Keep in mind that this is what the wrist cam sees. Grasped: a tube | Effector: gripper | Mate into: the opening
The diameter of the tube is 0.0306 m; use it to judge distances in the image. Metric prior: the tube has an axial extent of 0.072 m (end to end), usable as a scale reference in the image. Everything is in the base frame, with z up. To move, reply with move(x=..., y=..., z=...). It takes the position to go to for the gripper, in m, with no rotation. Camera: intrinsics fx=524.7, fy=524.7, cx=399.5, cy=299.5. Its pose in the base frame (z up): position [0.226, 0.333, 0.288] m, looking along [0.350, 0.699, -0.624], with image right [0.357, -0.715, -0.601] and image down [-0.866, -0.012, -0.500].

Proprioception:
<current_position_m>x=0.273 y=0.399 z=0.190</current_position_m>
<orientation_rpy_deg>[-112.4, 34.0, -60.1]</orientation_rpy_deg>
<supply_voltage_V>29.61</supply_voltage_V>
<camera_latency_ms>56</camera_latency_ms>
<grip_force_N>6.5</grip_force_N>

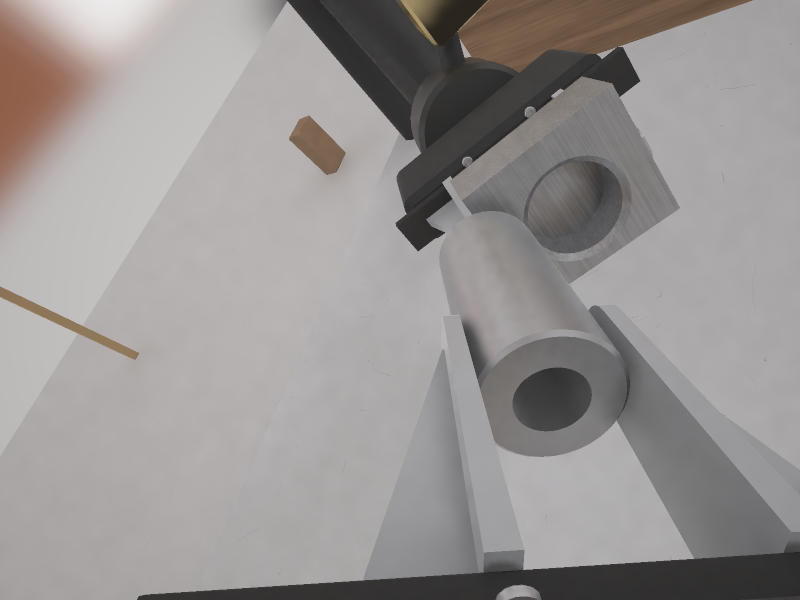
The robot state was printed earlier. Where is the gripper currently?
x=0.273 y=0.399 z=0.190

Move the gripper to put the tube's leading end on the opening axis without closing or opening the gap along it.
move(x=0.293, y=0.375, z=0.180)
